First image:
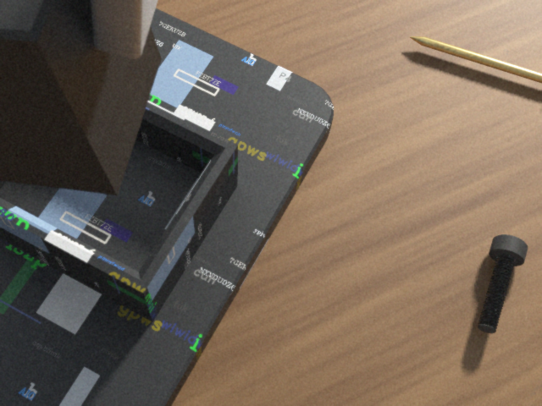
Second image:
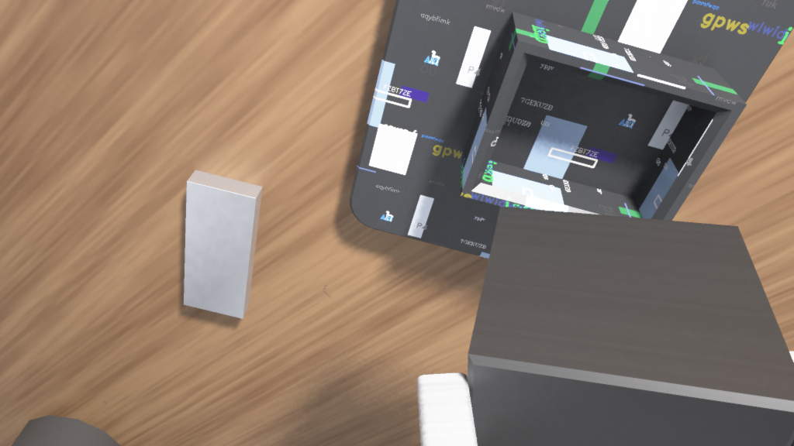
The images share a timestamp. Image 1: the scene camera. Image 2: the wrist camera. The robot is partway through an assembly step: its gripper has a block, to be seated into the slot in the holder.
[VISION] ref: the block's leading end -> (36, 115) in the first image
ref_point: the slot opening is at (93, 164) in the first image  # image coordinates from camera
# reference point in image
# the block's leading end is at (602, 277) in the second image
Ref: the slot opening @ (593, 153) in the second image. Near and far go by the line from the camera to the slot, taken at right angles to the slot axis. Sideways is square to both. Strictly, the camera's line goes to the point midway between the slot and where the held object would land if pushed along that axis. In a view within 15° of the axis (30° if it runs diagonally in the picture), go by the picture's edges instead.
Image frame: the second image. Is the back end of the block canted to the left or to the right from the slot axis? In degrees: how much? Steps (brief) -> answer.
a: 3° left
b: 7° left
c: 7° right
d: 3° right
Leading end at (602, 277)
30 mm back along its center line: (608, 385)
If it were straight, that would be at (635, 394)
The difference has a component of 23.0 px to the left
At about 6.29 px/mm, that's 23.0 / 6.29 = 3.7 mm
Its back end leans asin(3.7 / 30) = 7° that way, so its leading end points to the right
So: b
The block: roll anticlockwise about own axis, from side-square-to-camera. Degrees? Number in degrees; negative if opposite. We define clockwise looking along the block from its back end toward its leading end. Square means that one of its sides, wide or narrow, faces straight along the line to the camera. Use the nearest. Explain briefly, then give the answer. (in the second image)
Across its leading end, its midline runs from (502, 266) to (711, 289)
Square to the camera, that would run from (503, 279) to (713, 275)
So it's rolled about 9° clockwise
So: -9
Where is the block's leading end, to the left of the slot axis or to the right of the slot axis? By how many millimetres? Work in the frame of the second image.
left, 5.9 mm
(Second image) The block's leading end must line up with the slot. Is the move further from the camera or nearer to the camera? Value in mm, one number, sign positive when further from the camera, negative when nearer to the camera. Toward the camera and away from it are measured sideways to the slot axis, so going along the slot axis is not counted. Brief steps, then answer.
The second image: leading end at (602, 277), slot at (593, 153)
The first image: leading end at (36, 115), slot at (93, 164)
Let g be the gap along the axis, d the offset away from the second image's camera, and s the offset to the right in the second image
s ≈ -5.9 mm
In the second image it looks 25.0 mm out along the axis: 0.51 g + 0.86 d + 0.03 s = 25.0
In the first image it looks 12.3 mm out along the axis: 0.48 g - 0.86 d - 0.17 s = 12.3
Solving: g = 36.8 mm, d = 7.4 mm
So: -7.4
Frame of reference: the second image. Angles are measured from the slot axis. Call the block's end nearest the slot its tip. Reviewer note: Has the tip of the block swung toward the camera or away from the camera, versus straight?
The tip has swung 6° away from the camera.
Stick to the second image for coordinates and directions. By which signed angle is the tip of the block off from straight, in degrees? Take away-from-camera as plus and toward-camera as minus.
+6°
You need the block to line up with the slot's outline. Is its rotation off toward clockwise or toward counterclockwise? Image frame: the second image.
It's off toward counterclockwise.
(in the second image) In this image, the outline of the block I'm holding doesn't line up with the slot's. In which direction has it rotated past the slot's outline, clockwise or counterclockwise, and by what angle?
Counterclockwise, 17°.
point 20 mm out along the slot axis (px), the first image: (78, 121)
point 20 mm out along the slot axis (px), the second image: (608, 196)
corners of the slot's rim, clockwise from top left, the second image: (529, 63), (719, 116), (647, 230), (480, 186)
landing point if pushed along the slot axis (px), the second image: (577, 185)
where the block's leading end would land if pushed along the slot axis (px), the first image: (70, 195)
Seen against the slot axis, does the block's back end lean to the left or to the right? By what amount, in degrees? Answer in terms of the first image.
left, 5°
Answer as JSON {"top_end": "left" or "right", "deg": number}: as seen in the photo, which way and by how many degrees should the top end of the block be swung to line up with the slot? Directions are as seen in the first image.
{"top_end": "right", "deg": 5}
